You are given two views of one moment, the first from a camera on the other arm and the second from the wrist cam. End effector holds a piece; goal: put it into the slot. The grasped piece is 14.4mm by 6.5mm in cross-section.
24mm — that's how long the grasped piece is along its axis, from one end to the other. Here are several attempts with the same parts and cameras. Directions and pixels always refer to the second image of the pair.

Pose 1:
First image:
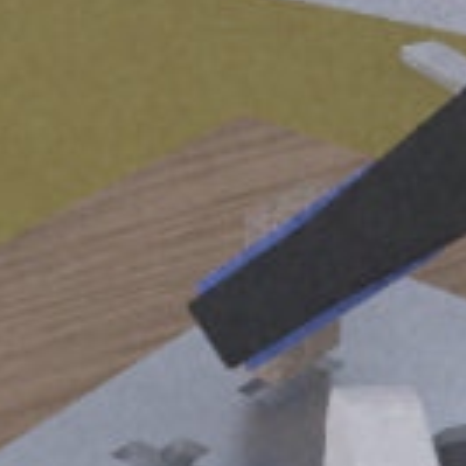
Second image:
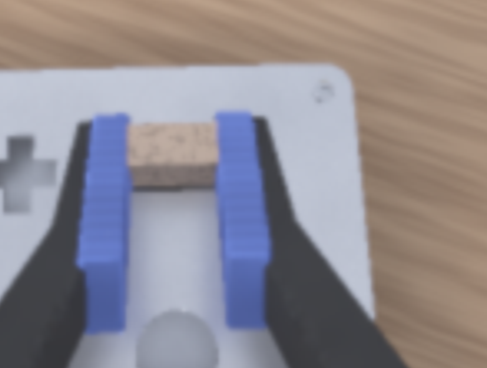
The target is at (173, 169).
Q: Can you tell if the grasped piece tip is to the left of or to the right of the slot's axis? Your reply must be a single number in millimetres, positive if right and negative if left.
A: 0
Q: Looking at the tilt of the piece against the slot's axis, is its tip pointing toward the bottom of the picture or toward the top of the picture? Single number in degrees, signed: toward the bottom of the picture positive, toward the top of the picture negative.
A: 0
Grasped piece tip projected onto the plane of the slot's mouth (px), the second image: (173, 168)

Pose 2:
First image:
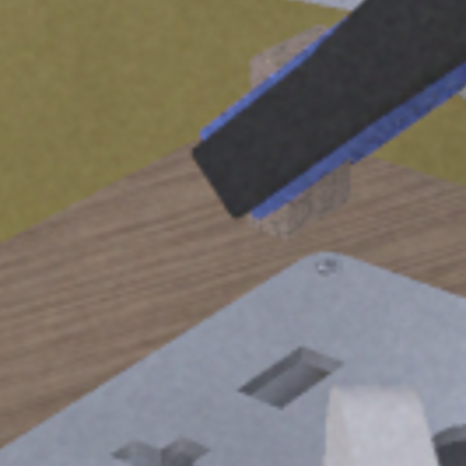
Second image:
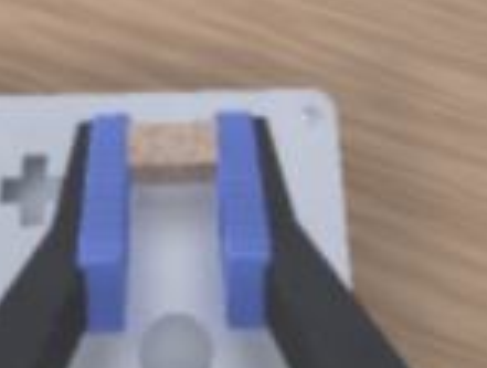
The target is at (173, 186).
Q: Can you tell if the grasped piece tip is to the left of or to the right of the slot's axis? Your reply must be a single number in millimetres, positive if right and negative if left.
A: 0
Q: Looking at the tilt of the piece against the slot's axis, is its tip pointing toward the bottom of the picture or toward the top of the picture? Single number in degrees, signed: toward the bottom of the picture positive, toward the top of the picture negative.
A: 0
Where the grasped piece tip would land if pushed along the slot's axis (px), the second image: (173, 186)

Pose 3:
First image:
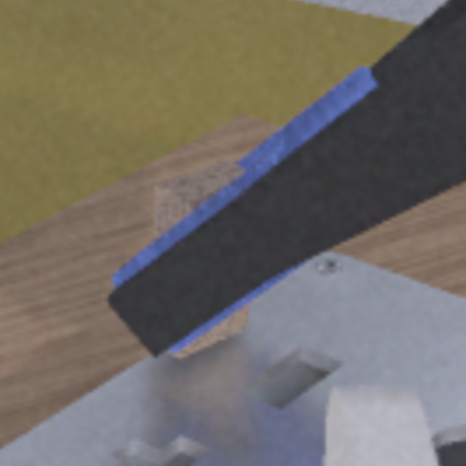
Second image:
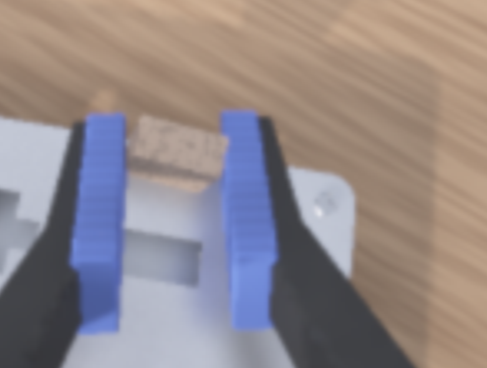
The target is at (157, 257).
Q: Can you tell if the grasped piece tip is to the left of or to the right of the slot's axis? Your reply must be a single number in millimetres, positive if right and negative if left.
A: +1
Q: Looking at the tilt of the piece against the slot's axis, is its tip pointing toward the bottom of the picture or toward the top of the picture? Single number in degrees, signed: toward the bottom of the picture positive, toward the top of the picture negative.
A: -1
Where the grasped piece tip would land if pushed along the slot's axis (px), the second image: (162, 165)

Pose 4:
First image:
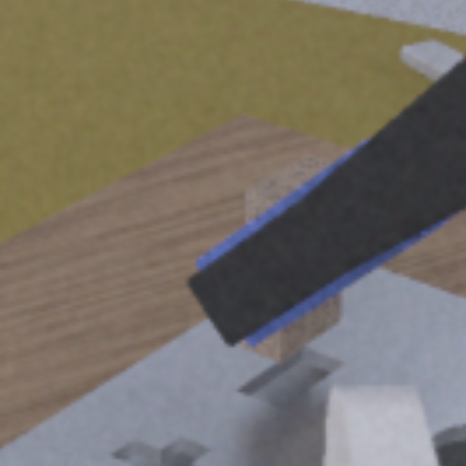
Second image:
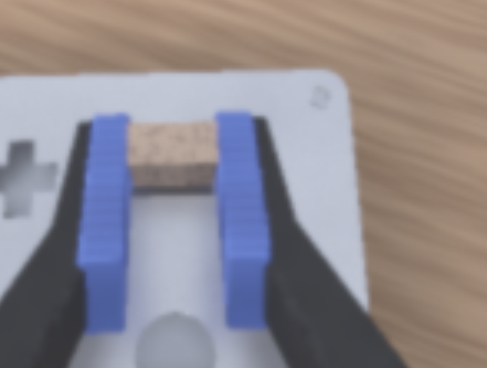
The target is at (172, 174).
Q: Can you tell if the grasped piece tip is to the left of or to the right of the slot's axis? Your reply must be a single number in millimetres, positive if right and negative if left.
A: 0
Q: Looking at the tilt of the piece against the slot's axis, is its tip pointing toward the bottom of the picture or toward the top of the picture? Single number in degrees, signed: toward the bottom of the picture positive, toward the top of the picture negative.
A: 0
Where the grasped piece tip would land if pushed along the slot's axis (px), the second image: (173, 171)

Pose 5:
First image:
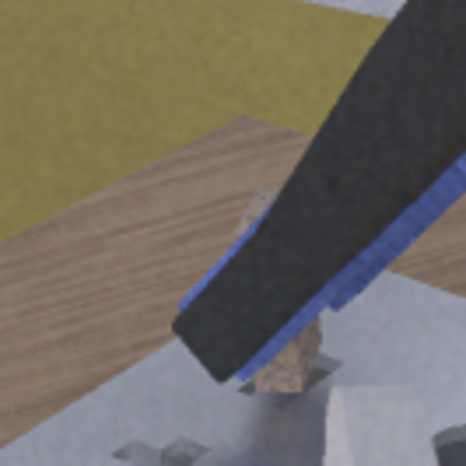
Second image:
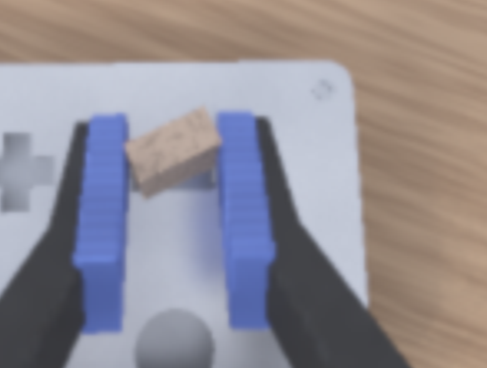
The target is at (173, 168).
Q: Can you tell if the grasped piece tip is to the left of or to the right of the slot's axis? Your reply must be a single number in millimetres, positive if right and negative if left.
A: 0
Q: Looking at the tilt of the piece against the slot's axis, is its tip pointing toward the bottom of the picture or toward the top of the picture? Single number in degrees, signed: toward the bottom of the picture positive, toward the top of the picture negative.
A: +8
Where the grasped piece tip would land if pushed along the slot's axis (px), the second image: (172, 166)

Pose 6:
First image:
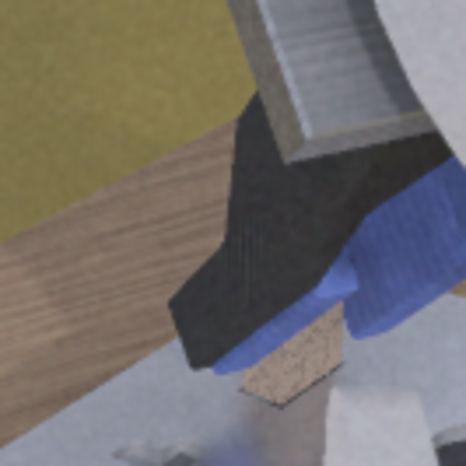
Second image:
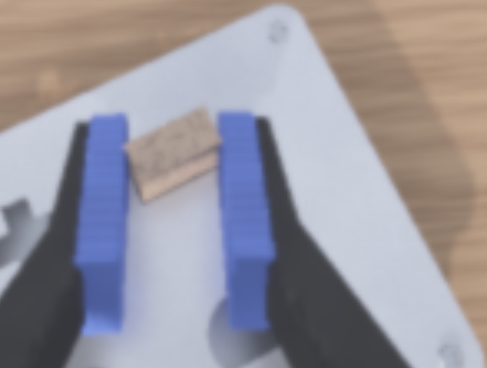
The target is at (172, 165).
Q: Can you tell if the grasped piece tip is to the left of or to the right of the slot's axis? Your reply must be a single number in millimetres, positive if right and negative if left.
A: 0
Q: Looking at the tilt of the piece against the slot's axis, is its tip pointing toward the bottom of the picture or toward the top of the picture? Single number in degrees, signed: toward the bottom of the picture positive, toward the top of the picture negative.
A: 0
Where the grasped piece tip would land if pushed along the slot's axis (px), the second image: (173, 166)
